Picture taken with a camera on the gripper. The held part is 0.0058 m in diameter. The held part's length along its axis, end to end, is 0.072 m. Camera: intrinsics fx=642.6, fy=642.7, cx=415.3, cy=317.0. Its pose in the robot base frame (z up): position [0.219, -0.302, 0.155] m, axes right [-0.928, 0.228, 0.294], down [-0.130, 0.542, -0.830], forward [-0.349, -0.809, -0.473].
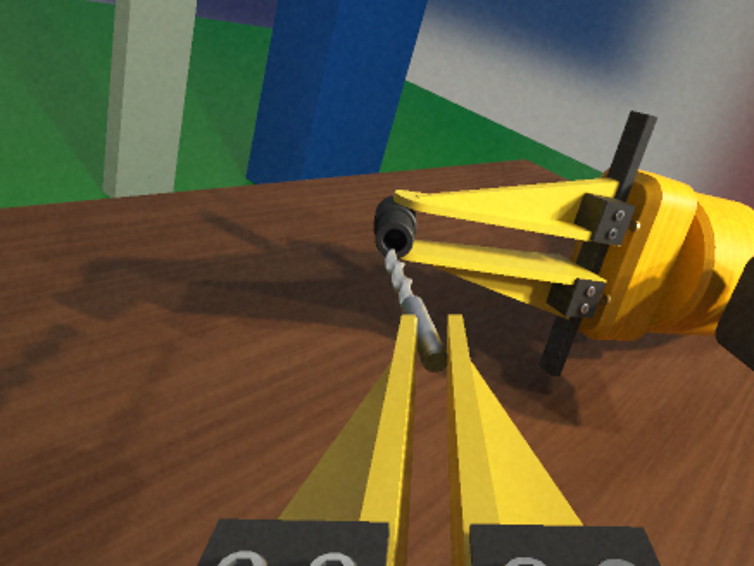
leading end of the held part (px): (391, 257)

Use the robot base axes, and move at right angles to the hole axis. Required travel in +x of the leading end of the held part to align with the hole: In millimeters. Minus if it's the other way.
-0.1

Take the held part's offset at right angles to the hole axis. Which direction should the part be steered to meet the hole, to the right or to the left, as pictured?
It should be steered to the right.

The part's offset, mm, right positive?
-0.9 mm

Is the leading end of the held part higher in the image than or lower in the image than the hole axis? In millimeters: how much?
lower, 2.8 mm

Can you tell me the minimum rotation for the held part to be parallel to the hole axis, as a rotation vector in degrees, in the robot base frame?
[0, 1, -9]
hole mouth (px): (394, 240)
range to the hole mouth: 21.4 cm

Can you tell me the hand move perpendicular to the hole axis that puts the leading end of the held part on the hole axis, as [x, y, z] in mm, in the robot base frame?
[-0.1, -0.4, 2.9]
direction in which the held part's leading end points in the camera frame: [-0.17, -0.40, 0.90]

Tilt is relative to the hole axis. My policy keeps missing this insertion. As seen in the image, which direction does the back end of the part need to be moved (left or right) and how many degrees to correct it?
Left, 8 degrees

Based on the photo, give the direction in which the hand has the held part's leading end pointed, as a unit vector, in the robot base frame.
[-0.11, -0.98, -0.15]

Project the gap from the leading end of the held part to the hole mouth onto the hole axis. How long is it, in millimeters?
Can't tell exactly from nearly end-on: about 0 to 22 mm. A side view would help.
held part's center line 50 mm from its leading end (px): (418, 320)
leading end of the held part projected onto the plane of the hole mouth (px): (392, 248)
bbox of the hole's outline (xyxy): [382, 229, 406, 252]

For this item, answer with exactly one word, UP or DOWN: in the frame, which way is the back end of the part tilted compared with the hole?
DOWN

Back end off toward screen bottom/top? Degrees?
Toward screen bottom, 3°
